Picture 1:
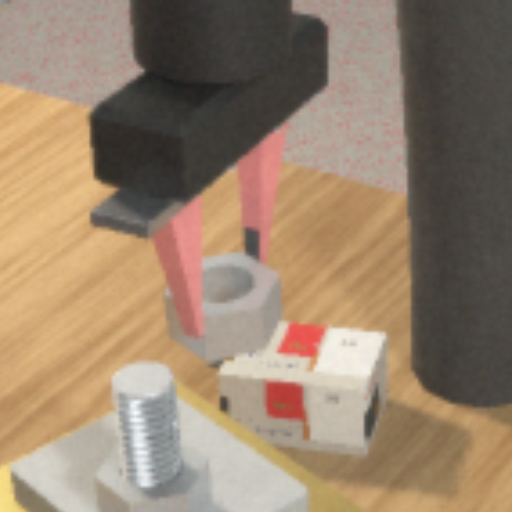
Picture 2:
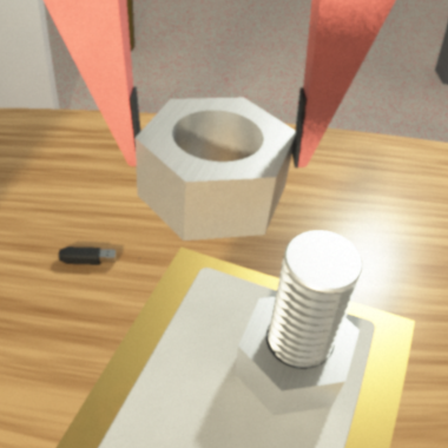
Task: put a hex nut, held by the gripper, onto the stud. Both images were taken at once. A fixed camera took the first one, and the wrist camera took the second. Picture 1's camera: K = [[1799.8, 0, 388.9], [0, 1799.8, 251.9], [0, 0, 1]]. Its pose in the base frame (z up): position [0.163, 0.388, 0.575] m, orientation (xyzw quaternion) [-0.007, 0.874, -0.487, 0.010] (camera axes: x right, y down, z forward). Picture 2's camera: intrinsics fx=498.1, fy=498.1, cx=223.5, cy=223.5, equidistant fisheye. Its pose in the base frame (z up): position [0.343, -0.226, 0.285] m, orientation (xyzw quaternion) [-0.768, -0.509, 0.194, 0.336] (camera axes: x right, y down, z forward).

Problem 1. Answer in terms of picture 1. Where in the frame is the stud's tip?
x=143, y=378

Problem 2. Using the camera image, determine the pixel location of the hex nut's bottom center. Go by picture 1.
x=226, y=327

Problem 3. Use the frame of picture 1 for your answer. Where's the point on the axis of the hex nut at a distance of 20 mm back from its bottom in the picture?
x=222, y=284

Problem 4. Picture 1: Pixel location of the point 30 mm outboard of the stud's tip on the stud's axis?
x=136, y=311

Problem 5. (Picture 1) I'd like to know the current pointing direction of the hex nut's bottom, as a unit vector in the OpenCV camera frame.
[0.03, 0.83, 0.56]

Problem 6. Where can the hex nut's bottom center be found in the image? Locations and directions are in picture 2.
x=213, y=191

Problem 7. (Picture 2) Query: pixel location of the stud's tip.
x=324, y=257

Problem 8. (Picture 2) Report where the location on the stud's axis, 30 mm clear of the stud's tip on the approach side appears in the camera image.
x=346, y=176

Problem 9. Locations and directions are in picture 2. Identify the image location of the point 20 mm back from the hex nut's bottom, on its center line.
x=218, y=135

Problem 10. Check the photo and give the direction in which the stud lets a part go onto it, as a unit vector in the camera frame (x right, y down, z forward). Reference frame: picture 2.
[-0.04, 0.71, 0.70]

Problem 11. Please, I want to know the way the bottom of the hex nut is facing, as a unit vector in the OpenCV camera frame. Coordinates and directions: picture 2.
[-0.08, 0.71, 0.70]

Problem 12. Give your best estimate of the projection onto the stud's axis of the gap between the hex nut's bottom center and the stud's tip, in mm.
8 mm

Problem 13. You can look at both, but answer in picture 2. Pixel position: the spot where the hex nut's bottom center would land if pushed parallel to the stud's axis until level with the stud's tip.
x=212, y=211

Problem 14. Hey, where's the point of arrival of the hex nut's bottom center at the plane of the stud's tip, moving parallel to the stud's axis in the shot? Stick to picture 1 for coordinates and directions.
x=227, y=344

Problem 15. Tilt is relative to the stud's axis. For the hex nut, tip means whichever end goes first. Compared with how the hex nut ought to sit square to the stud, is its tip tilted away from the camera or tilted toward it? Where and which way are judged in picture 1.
Away from the camera

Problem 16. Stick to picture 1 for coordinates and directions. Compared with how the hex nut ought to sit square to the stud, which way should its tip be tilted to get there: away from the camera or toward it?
Toward it

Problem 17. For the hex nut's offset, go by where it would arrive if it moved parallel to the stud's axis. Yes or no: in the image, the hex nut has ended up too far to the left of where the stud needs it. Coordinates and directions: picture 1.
No

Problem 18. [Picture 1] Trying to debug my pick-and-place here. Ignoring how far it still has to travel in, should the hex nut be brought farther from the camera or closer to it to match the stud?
Closer

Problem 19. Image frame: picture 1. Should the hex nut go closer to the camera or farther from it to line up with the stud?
Closer

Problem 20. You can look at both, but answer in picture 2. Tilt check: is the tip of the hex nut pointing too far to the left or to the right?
left

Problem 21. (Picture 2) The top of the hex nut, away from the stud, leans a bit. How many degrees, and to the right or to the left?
2° to the right
